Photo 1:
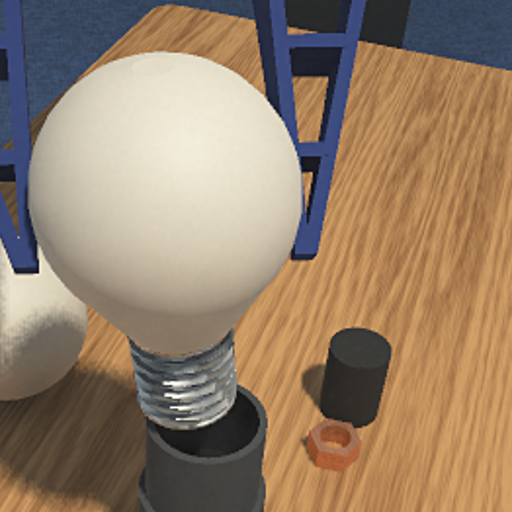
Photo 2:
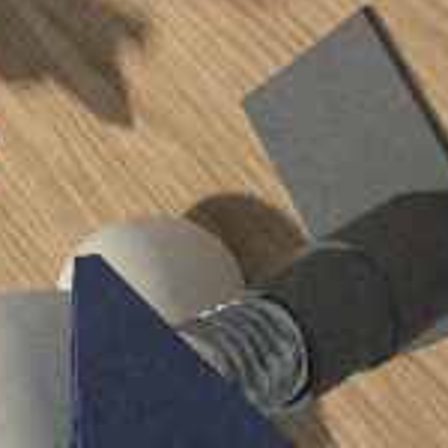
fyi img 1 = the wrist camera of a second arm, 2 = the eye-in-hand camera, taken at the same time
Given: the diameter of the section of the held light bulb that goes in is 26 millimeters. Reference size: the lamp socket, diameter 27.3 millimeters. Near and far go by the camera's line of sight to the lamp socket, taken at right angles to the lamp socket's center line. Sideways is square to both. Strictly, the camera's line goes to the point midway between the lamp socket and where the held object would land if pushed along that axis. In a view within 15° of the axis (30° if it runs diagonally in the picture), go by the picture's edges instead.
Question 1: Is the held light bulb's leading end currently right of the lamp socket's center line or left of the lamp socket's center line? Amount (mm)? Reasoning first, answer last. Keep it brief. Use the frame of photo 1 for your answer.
Leading end at (187, 395), lamp socket at (207, 418)
Gap along the axis ≈ 5.2 mm
Pushed straight in, it lands at (187, 410)
Its miss has a component of 20.4 px left
Scale that way ≈ 3.87 px/mm
Offset = 20.4 / 3.87 = 5.3 mm
Final answer: 5.3 mm left
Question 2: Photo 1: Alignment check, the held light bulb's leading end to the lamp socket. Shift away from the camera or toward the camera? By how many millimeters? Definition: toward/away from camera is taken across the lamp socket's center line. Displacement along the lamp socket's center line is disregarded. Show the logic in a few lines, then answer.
Photo 1: leading end at (187, 395), lamp socket at (207, 418)
Photo 2: leading end at (262, 351), lamp socket at (263, 353)
Let g be the gap along the axis, d the offset away from photo 1's camera, and s the offset to the right in photo 1
s ≈ -5.3 mm
In photo 1 it looks 5.5 mm out along the axis: 0.7 g + 0.71 d + 0.01 s = 5.5
In photo 2 it looks 0.0 mm out along the axis: 0.75 g - 0.34 d + 0.57 s = 0.0
Solving: g = 5.2 mm, d = 2.7 mm
Final answer: 2.7 mm toward
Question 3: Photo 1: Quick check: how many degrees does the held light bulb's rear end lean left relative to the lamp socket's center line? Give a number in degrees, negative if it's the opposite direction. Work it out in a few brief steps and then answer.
Leading end at (187, 395)
50 mm back along its center line: (170, 232)
If it were straight, that would be at (194, 231)
The difference has a component of 23.8 px left
At about 4.59 px/mm, that's 23.8 / 4.59 = 5.2 mm
Its rear end leans asin(5.2 / 50) = 6° that way, so its leading end points right
Final answer: +6
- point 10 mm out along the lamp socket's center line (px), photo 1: (208, 390)
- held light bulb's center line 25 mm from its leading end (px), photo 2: (179, 388)
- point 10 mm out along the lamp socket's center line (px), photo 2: (232, 371)
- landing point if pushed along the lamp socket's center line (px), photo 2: (278, 342)
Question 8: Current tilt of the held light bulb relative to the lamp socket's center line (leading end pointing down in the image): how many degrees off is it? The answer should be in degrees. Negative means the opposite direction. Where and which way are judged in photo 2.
+4
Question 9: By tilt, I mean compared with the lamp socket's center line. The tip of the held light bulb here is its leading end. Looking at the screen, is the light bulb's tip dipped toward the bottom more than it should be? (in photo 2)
Yes
